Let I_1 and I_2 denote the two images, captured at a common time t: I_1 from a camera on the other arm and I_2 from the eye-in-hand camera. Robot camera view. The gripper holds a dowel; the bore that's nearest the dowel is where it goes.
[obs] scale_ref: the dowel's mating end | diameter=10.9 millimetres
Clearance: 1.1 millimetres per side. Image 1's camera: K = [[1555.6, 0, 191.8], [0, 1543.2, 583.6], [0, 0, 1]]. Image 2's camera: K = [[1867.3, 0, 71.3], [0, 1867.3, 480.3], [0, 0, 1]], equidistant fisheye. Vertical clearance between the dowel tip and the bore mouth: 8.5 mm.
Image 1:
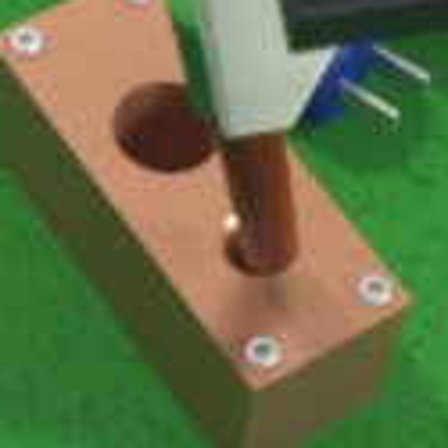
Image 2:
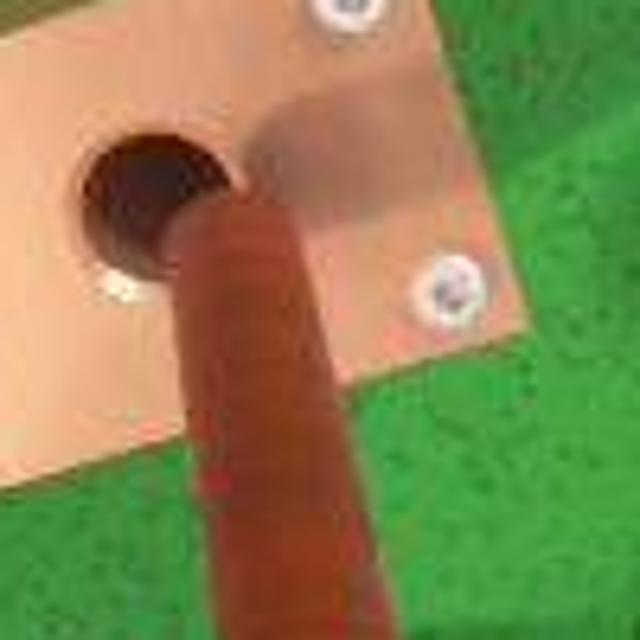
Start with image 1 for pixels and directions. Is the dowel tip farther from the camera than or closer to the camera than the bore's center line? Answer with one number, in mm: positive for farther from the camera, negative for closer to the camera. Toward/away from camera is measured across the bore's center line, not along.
-5.9

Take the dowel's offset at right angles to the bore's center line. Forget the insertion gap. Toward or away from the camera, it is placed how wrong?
Too much toward the camera

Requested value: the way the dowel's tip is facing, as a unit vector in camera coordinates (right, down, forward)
[0.13, 0.18, 0.97]

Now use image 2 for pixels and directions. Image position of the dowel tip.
(232, 249)

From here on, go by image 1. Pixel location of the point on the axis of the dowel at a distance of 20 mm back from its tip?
(262, 201)

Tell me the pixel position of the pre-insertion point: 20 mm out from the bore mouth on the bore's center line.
(270, 181)

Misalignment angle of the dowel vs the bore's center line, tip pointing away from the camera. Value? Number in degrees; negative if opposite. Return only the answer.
12

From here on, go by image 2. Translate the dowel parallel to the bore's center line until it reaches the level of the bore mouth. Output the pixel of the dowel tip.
(235, 217)

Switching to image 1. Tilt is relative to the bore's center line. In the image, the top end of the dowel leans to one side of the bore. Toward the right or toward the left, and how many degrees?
Toward the left, 9°

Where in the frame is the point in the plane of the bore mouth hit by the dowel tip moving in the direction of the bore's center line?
(266, 271)

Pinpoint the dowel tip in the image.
(271, 246)

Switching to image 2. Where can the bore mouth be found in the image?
(157, 213)

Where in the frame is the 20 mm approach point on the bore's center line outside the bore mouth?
(139, 294)

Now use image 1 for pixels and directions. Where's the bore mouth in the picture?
(258, 243)

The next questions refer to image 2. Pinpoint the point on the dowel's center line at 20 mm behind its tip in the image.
(261, 400)

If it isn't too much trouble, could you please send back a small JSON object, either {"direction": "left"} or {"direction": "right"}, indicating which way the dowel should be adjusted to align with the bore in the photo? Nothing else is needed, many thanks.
{"direction": "left"}
